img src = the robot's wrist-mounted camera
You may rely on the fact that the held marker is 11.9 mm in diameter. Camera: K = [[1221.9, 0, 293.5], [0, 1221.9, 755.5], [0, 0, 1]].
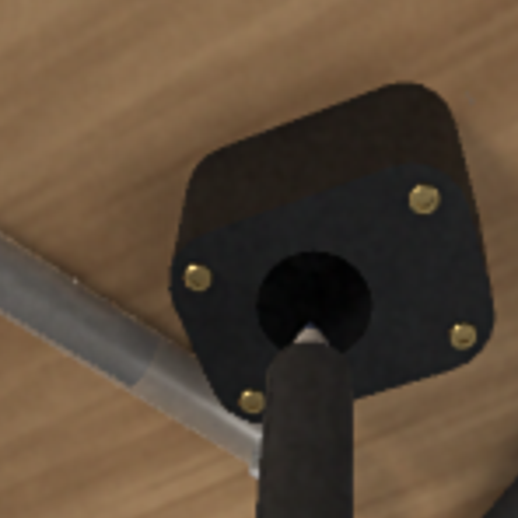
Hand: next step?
It's lined up and straight, so guide it straight in.

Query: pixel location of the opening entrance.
[314, 307]

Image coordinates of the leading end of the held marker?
[311, 327]

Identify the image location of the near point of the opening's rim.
[316, 251]

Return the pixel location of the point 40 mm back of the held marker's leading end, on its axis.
[305, 489]

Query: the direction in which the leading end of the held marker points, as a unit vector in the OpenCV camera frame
[0.03, -0.74, 0.67]

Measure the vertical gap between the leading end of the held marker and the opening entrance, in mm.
5.6 mm

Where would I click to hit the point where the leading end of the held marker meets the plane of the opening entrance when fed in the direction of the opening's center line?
[312, 308]

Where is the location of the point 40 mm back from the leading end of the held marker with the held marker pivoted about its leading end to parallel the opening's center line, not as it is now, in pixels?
[305, 489]
